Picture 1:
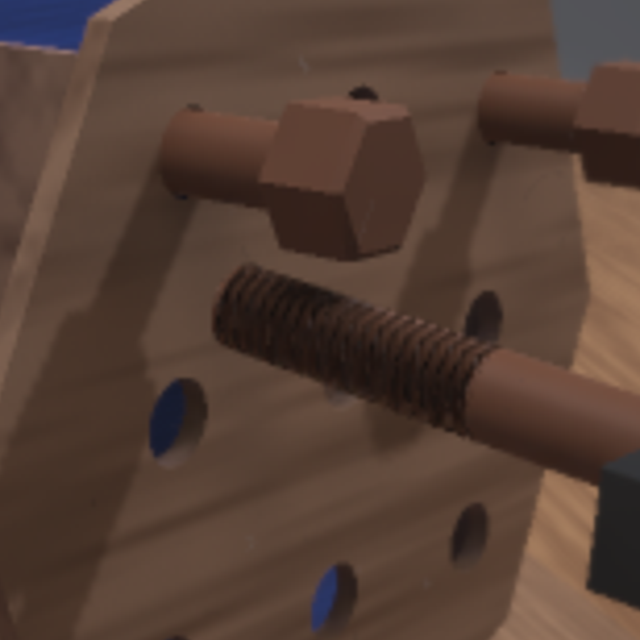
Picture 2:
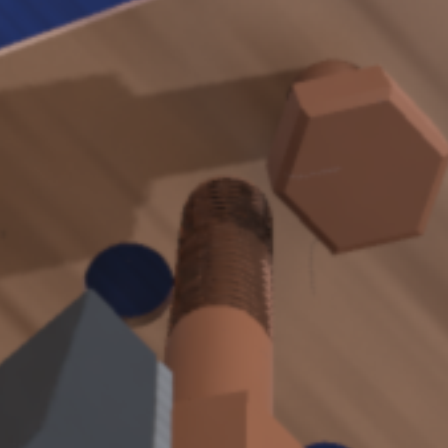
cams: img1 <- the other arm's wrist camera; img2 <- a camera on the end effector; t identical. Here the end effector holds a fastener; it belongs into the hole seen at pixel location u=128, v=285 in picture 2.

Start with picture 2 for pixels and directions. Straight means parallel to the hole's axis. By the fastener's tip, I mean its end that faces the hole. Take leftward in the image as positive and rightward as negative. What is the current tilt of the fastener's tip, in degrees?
-4.7°
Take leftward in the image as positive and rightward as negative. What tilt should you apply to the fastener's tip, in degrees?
4.7°
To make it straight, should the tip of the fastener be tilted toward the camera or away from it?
The tip should be tilted 3.5° away from the camera.
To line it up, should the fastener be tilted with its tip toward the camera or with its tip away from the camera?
Tilt it 3.5° with its tip away from the camera.
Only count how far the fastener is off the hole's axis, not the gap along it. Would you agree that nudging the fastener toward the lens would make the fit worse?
Yes
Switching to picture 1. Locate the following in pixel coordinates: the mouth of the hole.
[178, 422]
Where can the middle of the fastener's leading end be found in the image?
[237, 305]
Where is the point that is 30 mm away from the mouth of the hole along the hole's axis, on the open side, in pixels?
[399, 484]
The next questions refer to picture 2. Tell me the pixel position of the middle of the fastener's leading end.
[227, 216]
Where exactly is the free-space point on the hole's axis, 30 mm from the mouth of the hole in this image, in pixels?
[128, 397]
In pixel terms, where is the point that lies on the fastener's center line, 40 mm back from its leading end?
[216, 395]
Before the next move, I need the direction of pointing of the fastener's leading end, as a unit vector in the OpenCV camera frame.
[0.06, -0.26, 0.96]
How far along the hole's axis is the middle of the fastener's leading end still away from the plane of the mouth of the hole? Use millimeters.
8.4 mm
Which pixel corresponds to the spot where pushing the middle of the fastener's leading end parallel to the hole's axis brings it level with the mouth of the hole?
[223, 192]
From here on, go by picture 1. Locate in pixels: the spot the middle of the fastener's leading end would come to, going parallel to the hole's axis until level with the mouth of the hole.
[179, 291]
